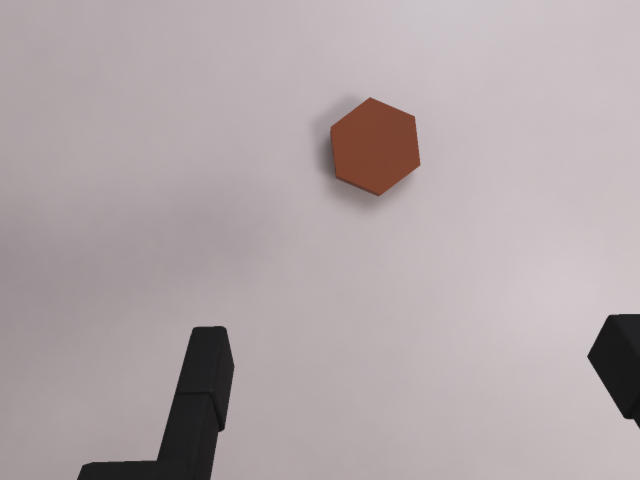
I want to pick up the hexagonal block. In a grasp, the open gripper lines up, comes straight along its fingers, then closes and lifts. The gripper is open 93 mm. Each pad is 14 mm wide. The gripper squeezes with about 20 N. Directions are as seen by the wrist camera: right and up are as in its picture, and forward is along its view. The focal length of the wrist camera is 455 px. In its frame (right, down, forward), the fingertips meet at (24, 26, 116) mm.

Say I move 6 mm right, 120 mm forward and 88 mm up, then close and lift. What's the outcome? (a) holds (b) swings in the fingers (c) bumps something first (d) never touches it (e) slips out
a

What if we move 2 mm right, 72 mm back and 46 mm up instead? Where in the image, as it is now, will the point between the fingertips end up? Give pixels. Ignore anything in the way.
(583, 30)

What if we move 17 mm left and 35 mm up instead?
(345, 205)

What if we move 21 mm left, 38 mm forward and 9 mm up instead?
(326, 288)

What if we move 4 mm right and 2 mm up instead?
(430, 333)

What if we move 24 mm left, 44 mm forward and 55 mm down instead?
(320, 470)

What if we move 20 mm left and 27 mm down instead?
(336, 448)

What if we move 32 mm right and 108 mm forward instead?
(433, 292)

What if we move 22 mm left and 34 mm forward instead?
(326, 318)
